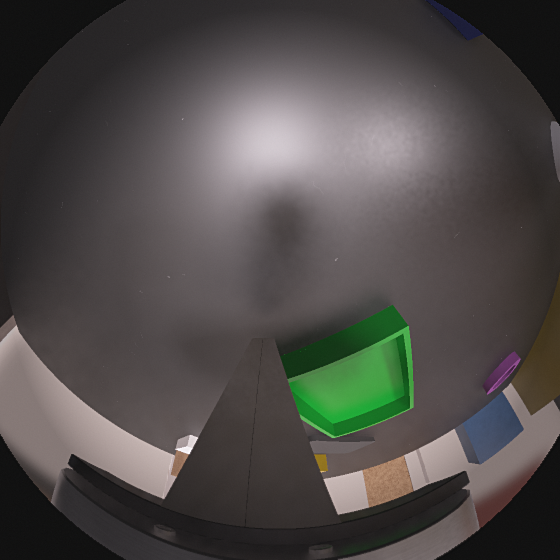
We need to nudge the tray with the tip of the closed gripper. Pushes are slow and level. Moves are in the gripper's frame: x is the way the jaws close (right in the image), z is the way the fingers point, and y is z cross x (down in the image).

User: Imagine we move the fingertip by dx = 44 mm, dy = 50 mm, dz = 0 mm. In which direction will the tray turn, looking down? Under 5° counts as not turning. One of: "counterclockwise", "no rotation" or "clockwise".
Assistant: no rotation

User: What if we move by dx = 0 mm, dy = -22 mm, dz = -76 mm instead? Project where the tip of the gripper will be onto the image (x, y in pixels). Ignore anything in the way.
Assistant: [239, 497]

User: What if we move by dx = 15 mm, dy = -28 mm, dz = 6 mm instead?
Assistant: [292, 289]
